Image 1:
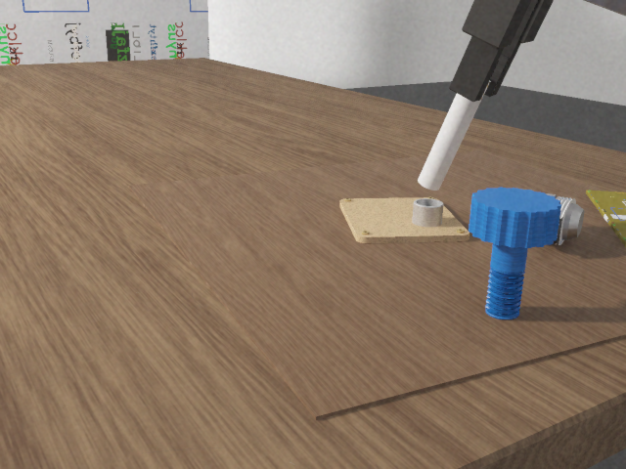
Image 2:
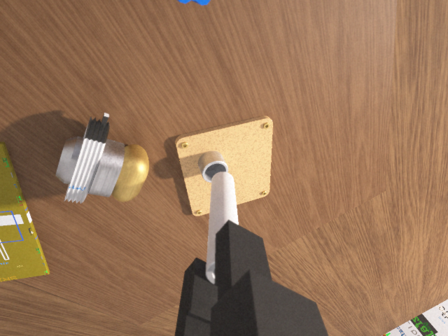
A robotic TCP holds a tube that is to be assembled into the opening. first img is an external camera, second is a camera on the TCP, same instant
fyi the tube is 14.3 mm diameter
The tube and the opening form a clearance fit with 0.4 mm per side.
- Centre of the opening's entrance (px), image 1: (428, 202)
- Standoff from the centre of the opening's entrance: 1.26 cm
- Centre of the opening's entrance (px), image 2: (215, 172)
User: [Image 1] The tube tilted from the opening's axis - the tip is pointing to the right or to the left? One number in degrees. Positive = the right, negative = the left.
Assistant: -19
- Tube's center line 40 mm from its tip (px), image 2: (223, 220)
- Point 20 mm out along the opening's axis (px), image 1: (430, 171)
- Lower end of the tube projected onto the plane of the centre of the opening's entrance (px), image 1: (427, 203)
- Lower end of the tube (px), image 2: (222, 181)
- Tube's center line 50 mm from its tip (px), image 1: (462, 111)
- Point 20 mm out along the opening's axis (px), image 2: (224, 192)
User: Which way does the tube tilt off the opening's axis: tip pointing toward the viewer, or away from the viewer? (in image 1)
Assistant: Away
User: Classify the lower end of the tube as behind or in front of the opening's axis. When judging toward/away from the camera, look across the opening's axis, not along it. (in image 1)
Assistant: In front
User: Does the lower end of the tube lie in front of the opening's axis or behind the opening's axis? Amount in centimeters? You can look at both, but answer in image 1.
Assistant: In front, 0.22 cm
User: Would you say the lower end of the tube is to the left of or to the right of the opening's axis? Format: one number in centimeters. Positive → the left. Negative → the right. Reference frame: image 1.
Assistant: 0.08
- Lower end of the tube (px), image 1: (428, 184)
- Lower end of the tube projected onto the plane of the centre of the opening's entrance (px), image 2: (217, 169)
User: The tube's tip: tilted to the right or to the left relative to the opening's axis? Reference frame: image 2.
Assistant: Right
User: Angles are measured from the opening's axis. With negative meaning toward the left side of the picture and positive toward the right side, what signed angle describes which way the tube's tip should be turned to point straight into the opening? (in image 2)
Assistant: -11°
